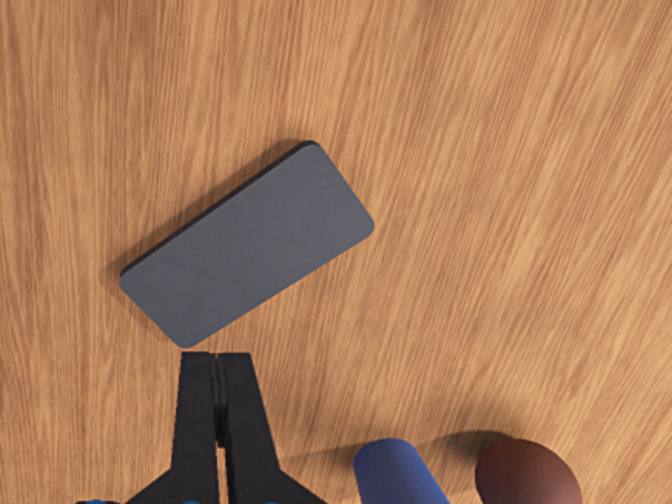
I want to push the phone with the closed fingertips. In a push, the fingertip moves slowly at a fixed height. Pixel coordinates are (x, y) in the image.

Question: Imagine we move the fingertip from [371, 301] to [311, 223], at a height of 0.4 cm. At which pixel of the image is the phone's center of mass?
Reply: [242, 252]

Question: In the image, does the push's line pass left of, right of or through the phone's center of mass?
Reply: Right of it

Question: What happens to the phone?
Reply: It slides, and turns counterclockwise by about 20° (seen from above).
